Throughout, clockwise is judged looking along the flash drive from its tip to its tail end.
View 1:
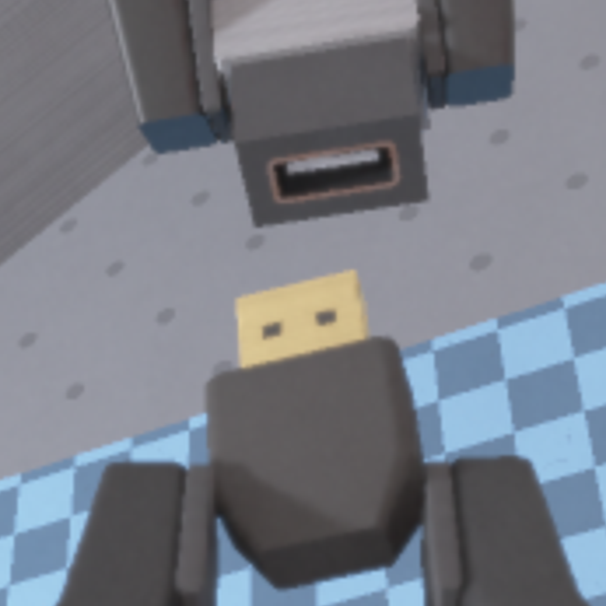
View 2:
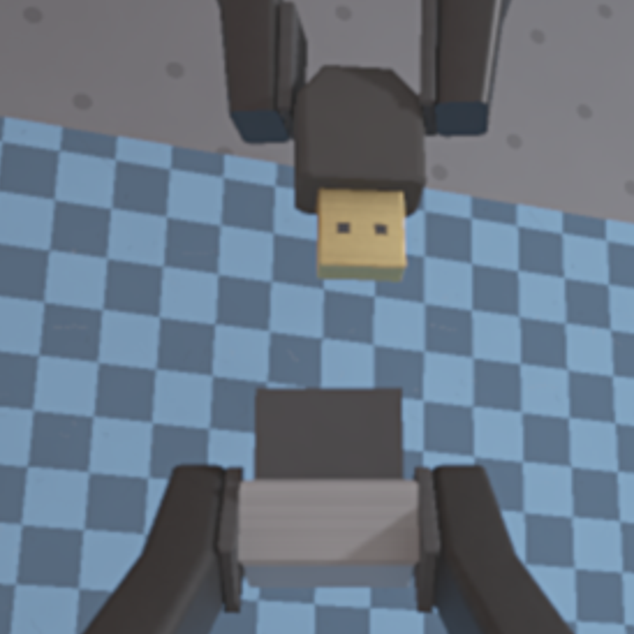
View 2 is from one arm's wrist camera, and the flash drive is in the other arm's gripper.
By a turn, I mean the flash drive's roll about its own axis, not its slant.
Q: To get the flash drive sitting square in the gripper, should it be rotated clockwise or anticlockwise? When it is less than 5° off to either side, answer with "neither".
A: anticlockwise
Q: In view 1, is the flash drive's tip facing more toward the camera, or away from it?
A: away
